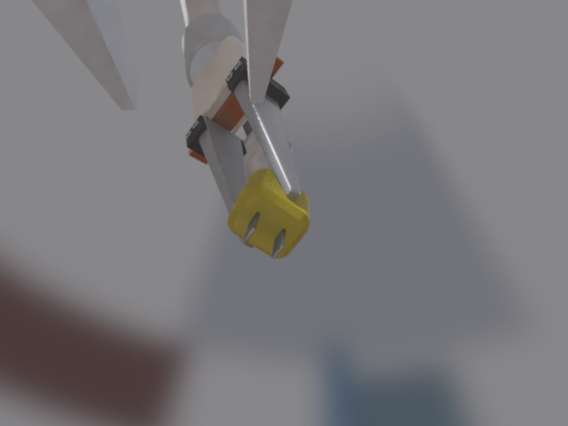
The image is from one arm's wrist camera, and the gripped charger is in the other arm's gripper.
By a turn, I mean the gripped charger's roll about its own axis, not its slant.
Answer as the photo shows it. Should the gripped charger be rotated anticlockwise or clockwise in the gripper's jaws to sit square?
clockwise
